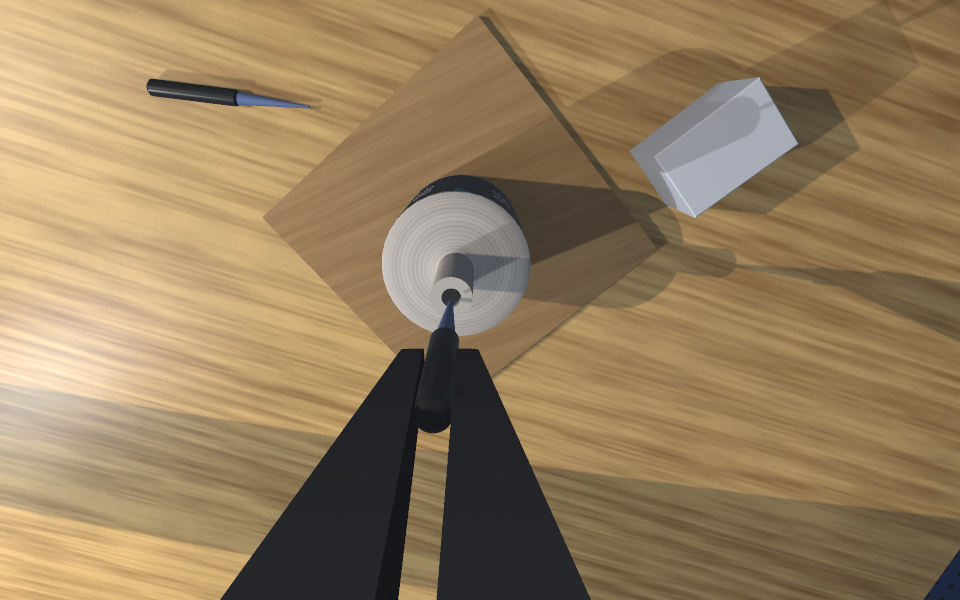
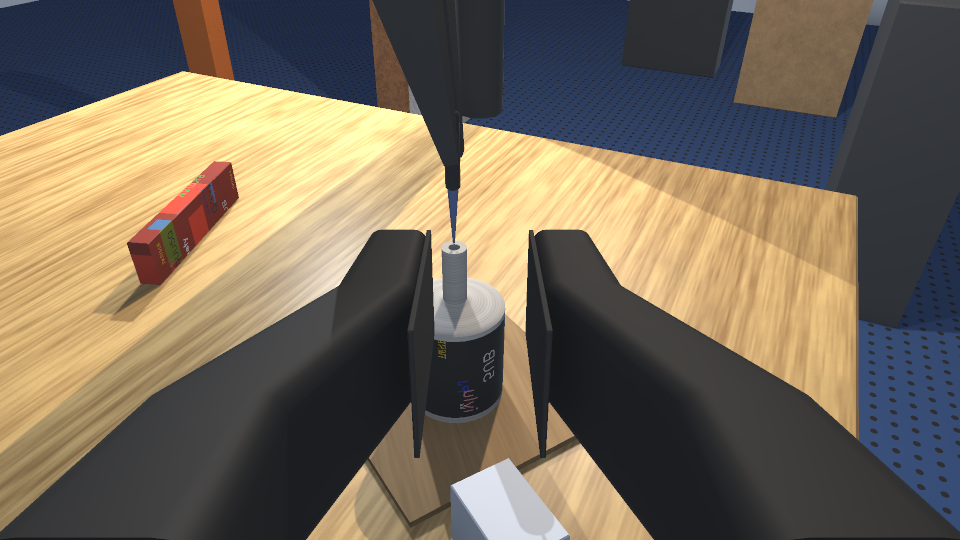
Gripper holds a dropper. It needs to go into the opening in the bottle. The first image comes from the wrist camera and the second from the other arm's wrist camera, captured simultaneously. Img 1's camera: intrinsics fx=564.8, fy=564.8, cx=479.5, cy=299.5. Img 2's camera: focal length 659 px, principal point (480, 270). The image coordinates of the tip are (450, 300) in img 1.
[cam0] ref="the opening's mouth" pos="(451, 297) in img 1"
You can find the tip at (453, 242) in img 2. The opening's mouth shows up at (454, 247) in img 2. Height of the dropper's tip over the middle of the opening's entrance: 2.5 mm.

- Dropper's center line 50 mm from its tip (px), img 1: (438, 376)
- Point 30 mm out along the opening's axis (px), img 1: (445, 335)
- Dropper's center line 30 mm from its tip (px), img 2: (452, 187)
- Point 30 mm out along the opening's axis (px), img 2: (453, 192)
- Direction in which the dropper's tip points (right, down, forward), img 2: [-0.01, 0.83, 0.56]
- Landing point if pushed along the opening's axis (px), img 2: (453, 247)
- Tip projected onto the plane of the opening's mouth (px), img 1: (451, 298)

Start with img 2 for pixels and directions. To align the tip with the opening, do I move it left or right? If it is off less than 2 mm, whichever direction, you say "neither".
neither

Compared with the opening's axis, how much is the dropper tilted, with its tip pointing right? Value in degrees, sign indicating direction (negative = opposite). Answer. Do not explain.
0

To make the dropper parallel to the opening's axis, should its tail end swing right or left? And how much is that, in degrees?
0°

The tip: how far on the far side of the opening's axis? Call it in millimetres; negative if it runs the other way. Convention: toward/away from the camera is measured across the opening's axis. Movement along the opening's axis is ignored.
0
